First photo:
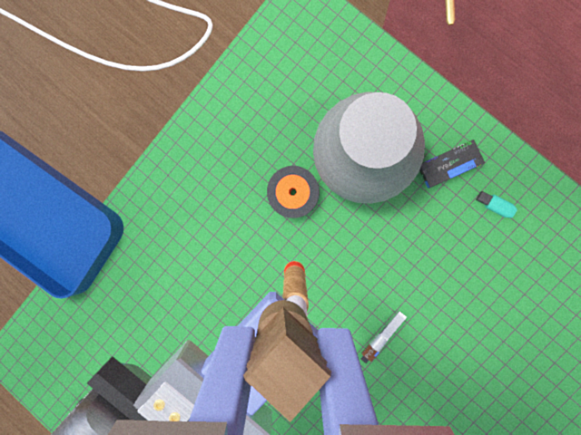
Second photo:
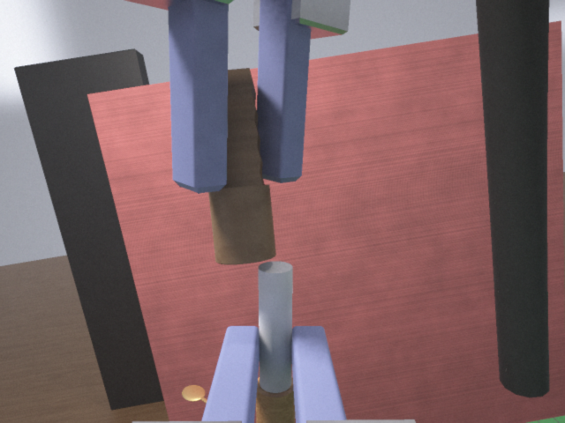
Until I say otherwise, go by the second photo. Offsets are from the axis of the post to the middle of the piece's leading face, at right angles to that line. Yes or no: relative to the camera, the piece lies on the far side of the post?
Yes

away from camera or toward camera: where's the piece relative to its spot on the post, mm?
away from camera, 2.7 mm

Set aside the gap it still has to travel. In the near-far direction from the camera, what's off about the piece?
It's too far from the camera.

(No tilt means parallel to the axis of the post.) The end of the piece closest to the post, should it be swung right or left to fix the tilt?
It should be swung left.

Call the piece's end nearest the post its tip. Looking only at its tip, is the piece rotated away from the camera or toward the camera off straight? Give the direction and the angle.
Toward the camera, 10°

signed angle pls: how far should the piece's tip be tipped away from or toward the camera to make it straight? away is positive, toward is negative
+10°

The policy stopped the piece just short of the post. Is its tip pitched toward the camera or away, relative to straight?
Its tip is pitched toward the camera.

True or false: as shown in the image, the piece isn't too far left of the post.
False

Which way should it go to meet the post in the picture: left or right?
Right

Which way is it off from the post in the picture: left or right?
Left
